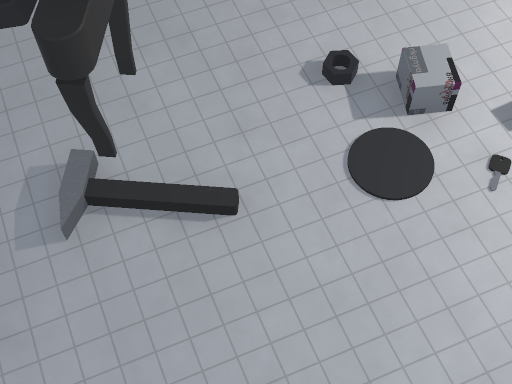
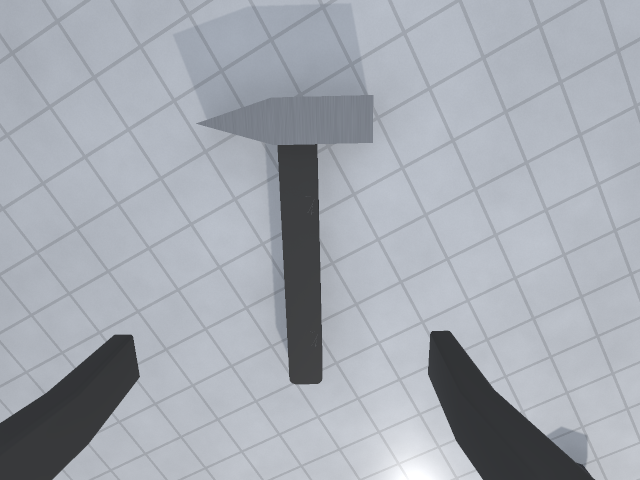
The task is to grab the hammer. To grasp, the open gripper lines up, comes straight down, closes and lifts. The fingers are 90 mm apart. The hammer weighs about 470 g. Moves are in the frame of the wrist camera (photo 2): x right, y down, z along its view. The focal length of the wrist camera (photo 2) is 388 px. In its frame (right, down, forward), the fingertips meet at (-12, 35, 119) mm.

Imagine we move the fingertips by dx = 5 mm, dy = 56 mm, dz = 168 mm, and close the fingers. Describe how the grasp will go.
It swings in the fingers, since they grip too far from its center of mass.
